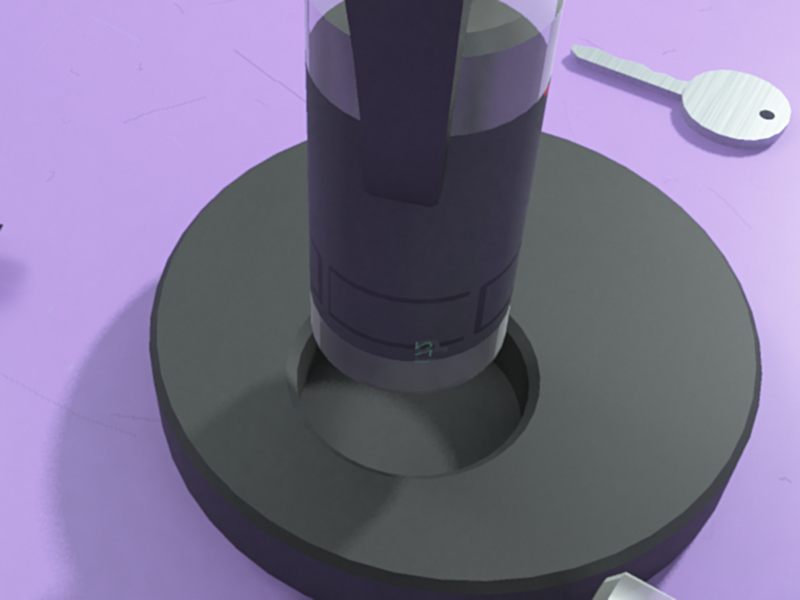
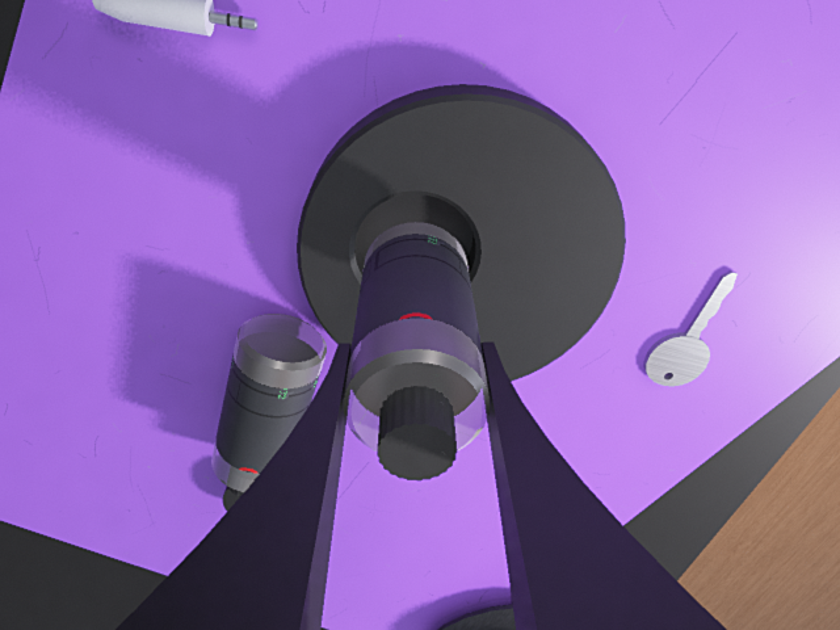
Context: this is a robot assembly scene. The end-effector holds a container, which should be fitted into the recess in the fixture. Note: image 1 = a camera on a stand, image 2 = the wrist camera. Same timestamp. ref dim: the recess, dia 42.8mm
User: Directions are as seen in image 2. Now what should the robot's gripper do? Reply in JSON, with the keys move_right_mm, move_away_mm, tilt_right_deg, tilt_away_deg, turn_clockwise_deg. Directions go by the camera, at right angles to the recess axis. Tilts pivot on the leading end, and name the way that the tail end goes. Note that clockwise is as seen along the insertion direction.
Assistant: {"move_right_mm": -0.1, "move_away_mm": 1.7, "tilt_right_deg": 0, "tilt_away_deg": 0, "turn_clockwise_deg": 0}
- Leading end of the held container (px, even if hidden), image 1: (408, 322)
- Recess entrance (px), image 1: (413, 370)
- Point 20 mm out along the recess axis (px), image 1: (419, 298)
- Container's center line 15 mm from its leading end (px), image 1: (412, 264)
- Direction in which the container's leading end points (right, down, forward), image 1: [-0.04, 0.65, 0.76]
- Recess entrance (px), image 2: (415, 254)
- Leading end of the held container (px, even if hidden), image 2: (415, 267)
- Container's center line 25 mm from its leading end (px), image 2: (416, 306)
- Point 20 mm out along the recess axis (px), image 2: (415, 282)
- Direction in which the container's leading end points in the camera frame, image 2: [-0.02, -0.54, 0.84]
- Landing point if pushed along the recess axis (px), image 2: (415, 249)
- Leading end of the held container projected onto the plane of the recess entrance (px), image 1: (404, 368)

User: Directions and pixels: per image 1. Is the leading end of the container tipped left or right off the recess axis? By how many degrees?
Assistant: 0°

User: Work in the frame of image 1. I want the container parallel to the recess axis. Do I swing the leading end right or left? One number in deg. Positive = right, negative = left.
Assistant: 0
